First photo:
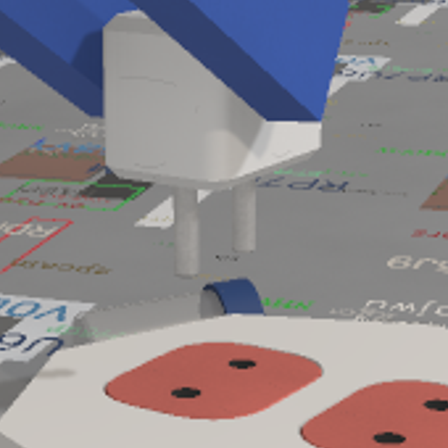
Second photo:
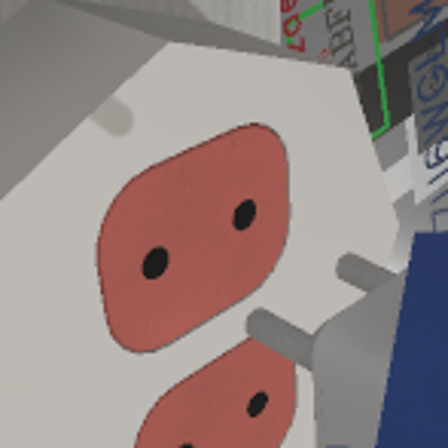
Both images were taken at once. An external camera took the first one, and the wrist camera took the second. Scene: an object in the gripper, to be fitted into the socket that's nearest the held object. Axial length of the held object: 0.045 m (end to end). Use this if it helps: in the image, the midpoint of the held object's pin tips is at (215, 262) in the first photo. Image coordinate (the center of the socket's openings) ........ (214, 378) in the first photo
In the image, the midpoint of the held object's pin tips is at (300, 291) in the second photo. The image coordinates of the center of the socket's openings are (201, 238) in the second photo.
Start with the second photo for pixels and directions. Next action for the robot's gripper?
It's lined up and straight, so slide it straight in.
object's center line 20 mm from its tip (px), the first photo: (215, 152)
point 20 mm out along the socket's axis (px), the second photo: (290, 286)
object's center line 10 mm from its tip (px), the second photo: (351, 318)
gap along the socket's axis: 21.9 mm
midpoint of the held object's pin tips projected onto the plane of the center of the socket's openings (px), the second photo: (201, 238)
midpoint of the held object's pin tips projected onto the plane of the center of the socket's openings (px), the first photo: (215, 378)
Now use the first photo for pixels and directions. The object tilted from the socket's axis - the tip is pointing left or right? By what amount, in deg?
0.2 deg right
